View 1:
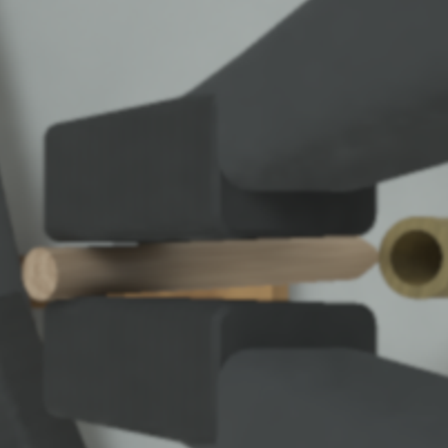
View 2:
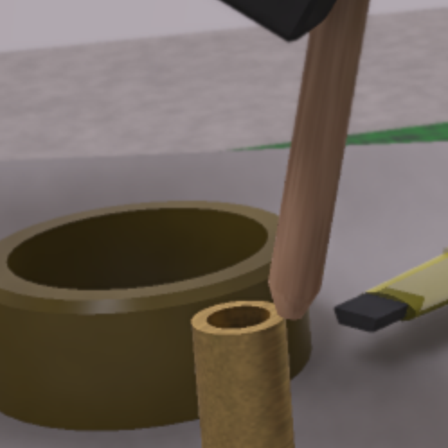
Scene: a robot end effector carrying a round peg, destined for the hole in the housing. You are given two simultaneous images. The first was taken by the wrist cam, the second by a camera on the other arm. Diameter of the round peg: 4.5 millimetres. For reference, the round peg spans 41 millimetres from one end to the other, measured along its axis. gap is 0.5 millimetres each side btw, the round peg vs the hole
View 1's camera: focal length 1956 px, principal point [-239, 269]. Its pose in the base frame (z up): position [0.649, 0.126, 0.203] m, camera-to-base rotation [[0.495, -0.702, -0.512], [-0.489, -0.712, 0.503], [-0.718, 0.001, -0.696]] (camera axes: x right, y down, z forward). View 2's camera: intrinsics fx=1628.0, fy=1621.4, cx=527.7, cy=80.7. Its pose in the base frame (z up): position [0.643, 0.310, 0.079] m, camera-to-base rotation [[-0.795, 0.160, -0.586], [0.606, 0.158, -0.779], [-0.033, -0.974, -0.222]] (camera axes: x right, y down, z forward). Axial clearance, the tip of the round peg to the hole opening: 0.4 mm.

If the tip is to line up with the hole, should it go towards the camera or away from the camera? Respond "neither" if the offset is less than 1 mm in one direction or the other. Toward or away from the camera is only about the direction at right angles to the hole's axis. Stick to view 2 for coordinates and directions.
away
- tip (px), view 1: [370, 255]
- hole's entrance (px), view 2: [238, 317]
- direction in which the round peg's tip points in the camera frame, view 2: [-0.19, 0.96, 0.21]

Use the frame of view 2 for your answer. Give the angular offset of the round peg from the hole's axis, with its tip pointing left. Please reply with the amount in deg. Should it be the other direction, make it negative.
12
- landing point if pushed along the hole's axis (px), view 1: [372, 255]
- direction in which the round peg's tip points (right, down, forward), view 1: [0.85, -0.04, 0.53]
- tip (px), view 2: [289, 314]
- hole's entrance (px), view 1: [416, 257]

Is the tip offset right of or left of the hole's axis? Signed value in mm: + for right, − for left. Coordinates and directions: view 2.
4
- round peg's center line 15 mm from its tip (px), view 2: [317, 146]
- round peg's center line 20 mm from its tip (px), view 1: [219, 264]
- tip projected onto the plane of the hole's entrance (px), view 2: [290, 318]
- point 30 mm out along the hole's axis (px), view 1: [243, 256]
